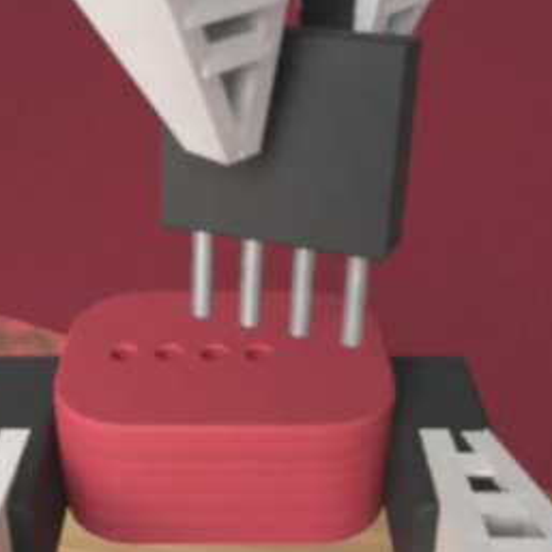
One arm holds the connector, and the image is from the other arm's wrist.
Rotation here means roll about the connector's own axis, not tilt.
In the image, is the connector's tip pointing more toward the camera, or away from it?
Away

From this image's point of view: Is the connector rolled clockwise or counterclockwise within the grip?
Counterclockwise

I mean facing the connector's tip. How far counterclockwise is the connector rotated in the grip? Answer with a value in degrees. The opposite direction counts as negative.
-19

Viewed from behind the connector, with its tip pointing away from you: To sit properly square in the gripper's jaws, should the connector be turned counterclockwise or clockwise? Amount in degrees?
19° clockwise

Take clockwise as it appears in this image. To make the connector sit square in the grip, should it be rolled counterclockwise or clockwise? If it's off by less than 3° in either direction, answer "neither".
Clockwise
